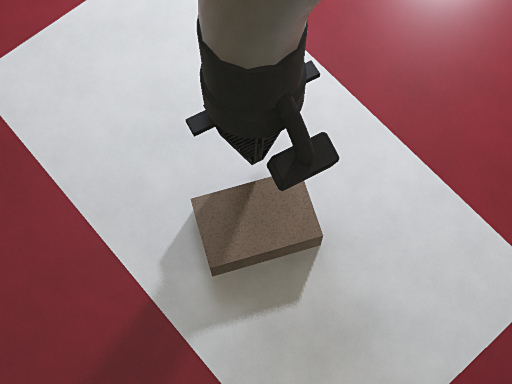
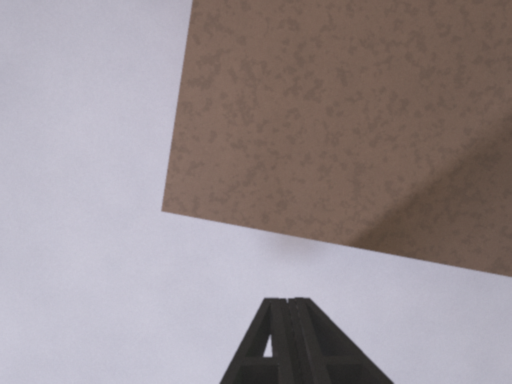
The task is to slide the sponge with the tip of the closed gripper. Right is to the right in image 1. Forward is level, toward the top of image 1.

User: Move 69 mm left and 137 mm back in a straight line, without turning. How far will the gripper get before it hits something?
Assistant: About 27 mm
